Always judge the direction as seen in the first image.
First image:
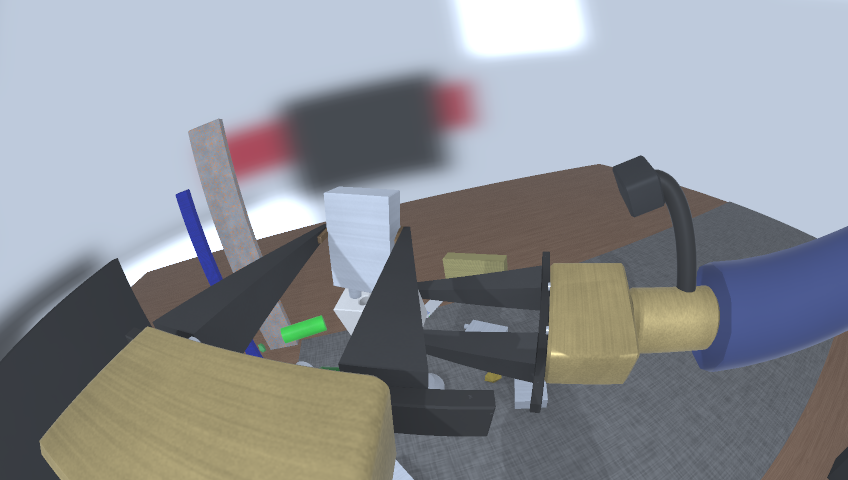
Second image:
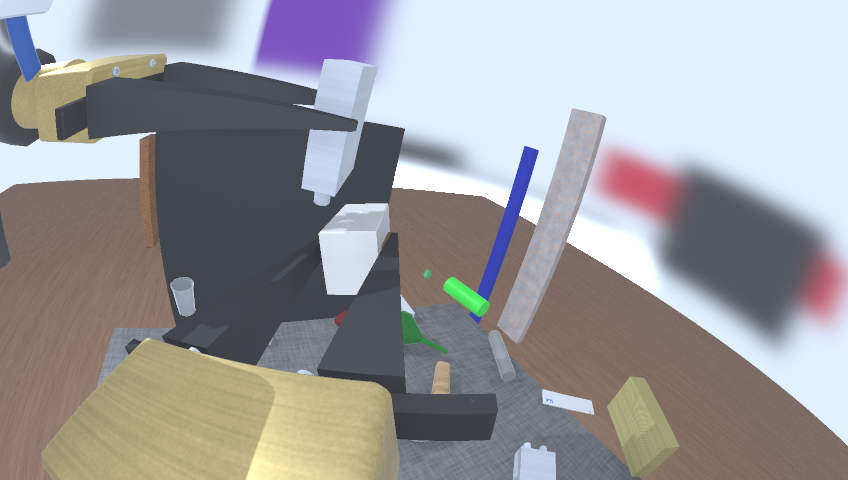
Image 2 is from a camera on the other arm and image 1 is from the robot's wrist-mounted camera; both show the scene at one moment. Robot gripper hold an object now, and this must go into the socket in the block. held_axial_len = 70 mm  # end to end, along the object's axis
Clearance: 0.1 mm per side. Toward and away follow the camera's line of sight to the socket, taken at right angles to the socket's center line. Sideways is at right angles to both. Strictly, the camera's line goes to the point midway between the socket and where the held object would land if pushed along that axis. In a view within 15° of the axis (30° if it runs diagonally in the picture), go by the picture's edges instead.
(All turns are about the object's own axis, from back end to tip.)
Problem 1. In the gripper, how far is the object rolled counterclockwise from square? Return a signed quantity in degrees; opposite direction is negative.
-12

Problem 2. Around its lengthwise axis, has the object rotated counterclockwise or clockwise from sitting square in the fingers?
clockwise
